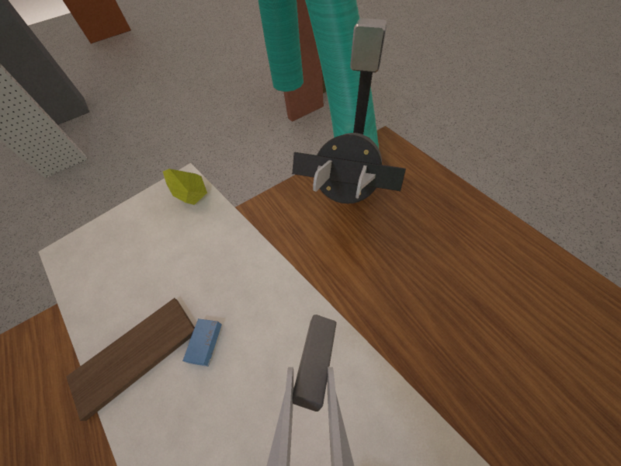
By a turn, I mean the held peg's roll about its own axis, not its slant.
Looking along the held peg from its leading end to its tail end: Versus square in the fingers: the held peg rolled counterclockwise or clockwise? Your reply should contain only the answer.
Counterclockwise
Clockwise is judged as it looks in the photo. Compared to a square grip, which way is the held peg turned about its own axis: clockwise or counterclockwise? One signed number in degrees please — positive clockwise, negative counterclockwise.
15
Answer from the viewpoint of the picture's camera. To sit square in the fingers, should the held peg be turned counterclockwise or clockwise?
Counterclockwise
